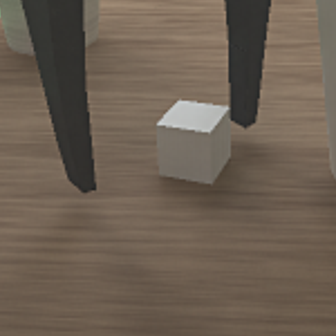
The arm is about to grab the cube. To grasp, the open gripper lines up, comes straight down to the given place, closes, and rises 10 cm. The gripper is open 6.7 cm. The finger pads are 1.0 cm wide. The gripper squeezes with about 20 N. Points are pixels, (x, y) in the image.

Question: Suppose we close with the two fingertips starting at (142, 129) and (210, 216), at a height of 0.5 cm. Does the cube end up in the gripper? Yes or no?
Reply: No
